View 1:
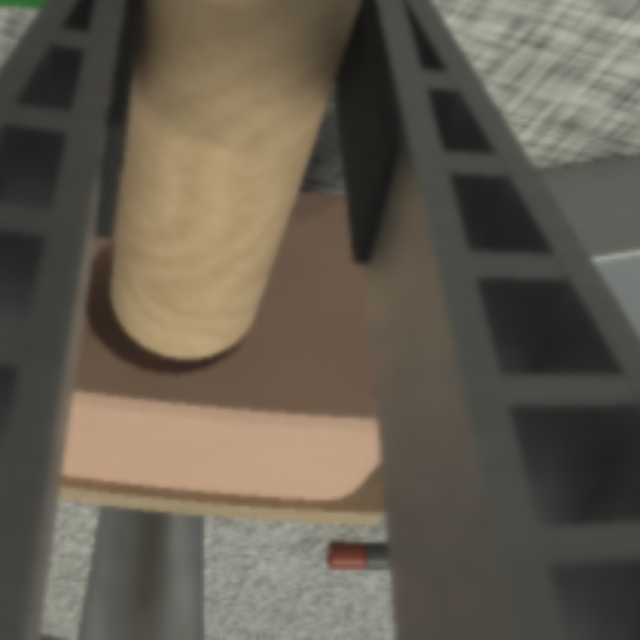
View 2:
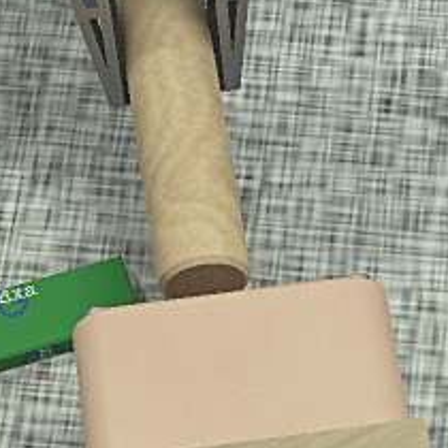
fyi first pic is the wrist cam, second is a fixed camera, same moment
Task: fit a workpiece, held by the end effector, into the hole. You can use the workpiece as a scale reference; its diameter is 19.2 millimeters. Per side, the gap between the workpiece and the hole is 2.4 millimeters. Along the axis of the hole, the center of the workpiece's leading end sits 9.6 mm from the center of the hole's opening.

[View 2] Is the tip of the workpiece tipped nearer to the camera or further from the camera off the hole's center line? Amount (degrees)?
Further, 1°

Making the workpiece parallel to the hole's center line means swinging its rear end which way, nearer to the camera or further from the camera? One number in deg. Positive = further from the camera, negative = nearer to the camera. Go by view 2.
1

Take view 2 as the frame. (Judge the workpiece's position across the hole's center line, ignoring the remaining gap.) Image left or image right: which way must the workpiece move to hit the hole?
Image left

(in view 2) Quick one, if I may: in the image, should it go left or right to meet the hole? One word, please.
left

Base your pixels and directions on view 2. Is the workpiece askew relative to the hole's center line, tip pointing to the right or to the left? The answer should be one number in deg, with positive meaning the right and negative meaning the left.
1

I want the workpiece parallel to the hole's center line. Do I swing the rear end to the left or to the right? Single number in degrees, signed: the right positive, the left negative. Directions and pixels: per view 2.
1

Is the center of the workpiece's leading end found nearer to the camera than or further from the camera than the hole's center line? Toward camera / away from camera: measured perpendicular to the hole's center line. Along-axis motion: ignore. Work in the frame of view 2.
Nearer

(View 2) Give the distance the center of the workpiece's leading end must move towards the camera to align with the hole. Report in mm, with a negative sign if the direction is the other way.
-4.9

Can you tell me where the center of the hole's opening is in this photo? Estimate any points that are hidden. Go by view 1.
[168, 294]

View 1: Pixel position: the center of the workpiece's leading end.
[183, 296]

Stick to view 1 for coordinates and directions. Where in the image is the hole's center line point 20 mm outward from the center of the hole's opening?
[184, 226]

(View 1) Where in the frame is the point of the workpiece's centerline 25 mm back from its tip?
[204, 205]

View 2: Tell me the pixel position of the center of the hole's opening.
[205, 338]

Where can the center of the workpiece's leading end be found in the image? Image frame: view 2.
[205, 285]

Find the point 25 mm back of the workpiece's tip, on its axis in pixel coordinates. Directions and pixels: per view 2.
[189, 182]

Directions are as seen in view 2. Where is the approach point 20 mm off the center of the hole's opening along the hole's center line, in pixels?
[194, 255]

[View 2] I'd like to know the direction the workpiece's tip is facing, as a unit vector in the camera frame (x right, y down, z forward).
[0.17, 0.89, -0.42]

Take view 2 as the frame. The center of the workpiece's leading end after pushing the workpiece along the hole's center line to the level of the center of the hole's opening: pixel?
[211, 325]

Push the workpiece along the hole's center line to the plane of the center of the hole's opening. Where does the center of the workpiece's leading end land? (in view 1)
[176, 325]
